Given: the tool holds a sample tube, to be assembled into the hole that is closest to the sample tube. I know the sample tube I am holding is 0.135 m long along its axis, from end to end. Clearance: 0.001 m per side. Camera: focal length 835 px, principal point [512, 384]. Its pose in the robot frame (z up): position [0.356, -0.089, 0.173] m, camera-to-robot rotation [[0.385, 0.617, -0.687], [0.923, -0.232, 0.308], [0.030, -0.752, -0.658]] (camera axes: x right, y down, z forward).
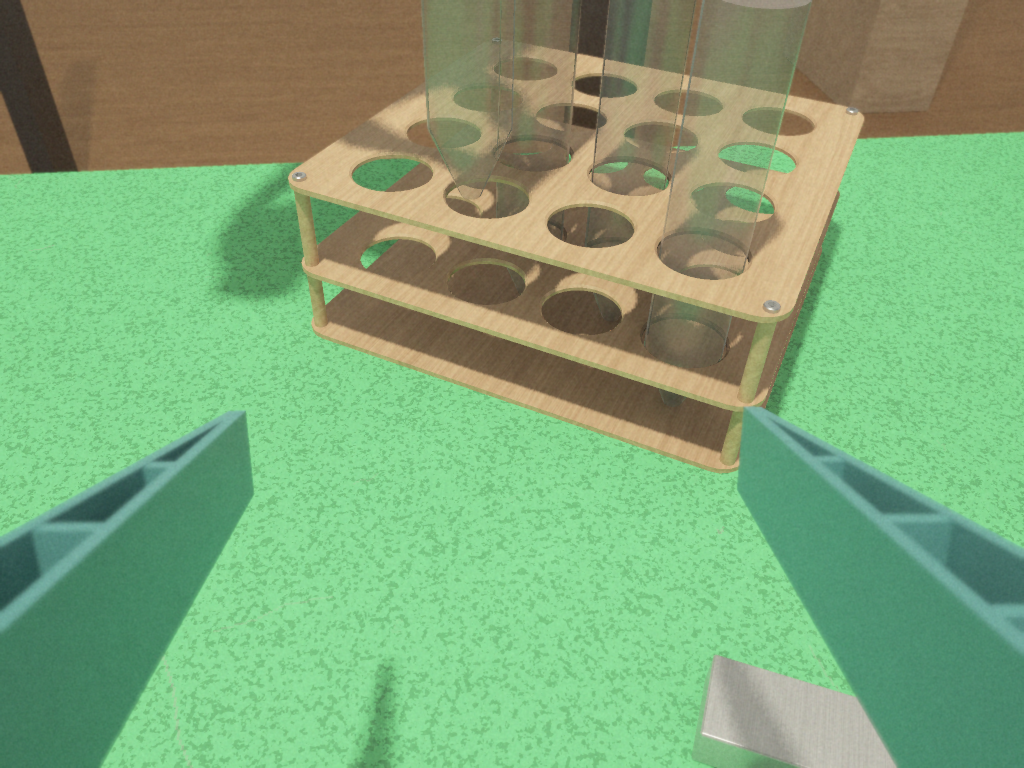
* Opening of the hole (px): [487, 196]
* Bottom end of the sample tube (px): [471, 194]
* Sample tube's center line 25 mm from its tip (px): [470, 120]
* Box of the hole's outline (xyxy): [445, 176, 529, 217]
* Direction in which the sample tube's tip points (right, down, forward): [-0.02, 0.75, 0.67]
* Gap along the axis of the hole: 3.3 mm
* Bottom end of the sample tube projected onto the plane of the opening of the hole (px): [471, 203]

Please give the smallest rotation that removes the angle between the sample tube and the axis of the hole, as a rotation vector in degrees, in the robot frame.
[-1, 0, 0]

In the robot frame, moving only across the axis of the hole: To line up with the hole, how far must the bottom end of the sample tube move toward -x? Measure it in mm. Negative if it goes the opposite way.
2.9

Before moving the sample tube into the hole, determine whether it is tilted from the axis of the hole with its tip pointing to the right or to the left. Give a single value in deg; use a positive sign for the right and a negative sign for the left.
1

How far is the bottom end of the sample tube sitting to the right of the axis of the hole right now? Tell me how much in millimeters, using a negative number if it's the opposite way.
-5.4

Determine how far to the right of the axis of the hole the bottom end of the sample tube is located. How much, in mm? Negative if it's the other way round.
-5.4

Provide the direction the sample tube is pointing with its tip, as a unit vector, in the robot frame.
[-0.01, 0.01, -1.00]

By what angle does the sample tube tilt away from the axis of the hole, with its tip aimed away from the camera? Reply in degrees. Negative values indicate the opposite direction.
1

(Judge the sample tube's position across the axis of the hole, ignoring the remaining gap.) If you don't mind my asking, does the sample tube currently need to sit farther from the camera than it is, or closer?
farther
